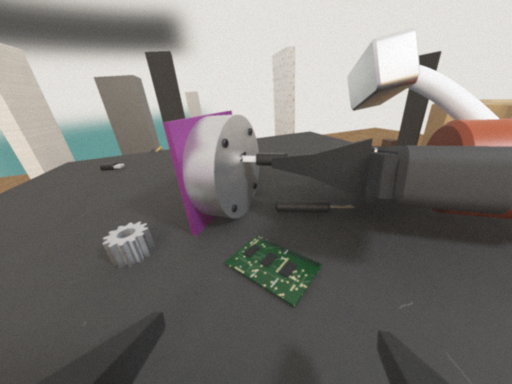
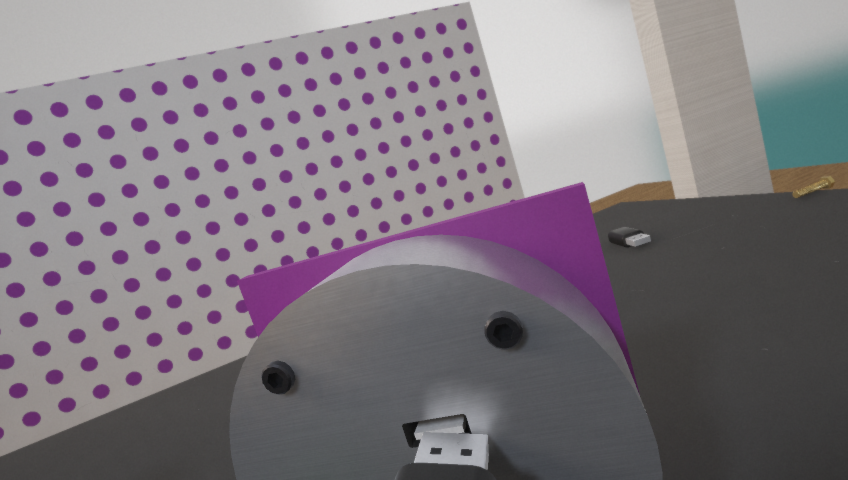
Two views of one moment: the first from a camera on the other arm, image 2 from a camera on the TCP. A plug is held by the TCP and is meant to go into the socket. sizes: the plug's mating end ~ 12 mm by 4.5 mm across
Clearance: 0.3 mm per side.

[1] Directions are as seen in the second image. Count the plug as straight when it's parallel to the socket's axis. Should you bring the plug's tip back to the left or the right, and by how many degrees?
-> The right, 2°

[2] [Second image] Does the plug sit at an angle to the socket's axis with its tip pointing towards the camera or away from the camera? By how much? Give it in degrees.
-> 1° away

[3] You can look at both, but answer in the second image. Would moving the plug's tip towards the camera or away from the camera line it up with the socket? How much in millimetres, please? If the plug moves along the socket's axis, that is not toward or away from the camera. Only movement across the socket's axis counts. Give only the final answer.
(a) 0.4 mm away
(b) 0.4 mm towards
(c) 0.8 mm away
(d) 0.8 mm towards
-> d

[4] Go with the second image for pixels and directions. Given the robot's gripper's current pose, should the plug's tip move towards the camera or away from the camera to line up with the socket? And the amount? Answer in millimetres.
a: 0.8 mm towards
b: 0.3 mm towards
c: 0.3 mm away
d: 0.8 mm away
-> a

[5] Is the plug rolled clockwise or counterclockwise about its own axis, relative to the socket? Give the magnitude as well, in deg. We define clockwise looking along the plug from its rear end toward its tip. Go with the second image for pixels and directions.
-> 13° clockwise

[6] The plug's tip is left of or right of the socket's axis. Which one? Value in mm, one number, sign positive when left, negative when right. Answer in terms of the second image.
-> -3.9

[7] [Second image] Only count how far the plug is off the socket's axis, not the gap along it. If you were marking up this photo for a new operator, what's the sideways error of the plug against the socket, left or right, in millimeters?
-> Right, 3.9 mm
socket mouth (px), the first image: (243, 156)
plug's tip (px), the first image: (245, 158)
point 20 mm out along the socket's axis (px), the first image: (265, 157)
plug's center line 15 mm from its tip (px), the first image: (262, 159)
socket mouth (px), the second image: (436, 431)
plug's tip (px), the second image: (455, 443)
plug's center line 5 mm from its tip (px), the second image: (452, 460)
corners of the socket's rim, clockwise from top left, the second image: (401, 424), (465, 413), (473, 438), (409, 448)
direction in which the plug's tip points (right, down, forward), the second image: [0.18, -0.21, 0.96]
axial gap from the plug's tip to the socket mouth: 0.4 mm
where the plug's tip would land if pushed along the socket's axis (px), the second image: (455, 442)
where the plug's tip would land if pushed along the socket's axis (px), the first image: (244, 158)
